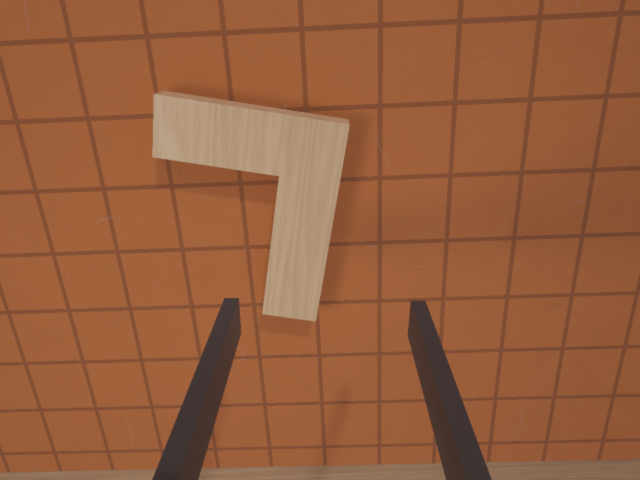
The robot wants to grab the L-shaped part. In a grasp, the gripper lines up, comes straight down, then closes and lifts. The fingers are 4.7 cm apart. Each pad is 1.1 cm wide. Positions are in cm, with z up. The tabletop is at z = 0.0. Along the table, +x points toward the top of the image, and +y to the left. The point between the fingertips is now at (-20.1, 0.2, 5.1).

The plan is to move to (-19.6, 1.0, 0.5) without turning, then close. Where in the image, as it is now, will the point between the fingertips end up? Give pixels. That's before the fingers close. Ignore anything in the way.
(303, 238)

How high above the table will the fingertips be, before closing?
0.5 cm

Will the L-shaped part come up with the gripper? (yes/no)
yes

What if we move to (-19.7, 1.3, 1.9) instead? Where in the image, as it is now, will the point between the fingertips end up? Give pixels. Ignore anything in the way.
(291, 255)

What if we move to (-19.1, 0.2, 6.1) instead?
(324, 304)
